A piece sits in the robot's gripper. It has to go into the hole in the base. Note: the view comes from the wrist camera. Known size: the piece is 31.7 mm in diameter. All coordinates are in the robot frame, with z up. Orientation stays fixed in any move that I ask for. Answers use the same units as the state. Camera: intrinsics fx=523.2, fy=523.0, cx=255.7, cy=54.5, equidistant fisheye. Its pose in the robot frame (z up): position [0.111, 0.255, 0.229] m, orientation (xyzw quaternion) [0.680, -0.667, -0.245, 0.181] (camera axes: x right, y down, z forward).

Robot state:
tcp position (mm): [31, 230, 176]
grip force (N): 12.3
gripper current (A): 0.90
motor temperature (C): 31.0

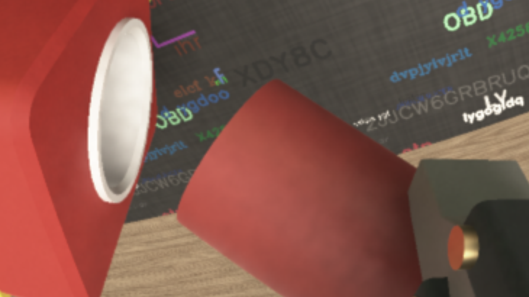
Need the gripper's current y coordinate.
230
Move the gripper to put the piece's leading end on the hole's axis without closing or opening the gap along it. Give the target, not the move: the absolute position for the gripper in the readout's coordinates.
[29, 230, 165]
